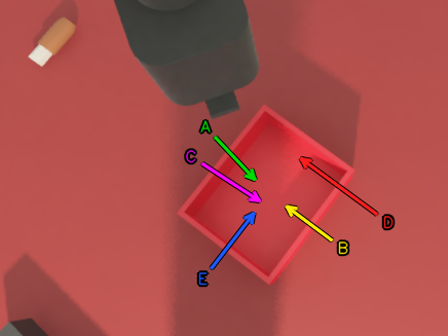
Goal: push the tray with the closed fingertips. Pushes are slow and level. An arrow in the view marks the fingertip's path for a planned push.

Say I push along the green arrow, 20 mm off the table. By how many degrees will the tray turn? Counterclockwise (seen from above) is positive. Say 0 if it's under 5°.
0
